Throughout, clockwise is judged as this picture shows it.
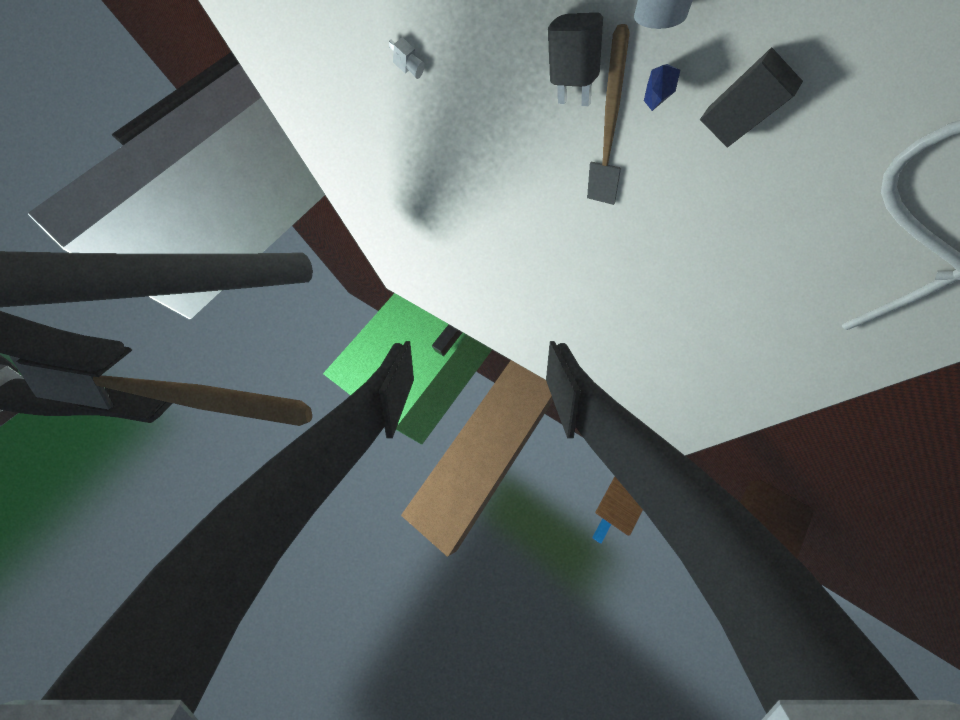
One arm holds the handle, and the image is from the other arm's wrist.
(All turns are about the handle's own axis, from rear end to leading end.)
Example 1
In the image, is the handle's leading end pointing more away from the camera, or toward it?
Toward

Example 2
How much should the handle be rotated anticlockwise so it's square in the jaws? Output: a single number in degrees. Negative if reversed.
18
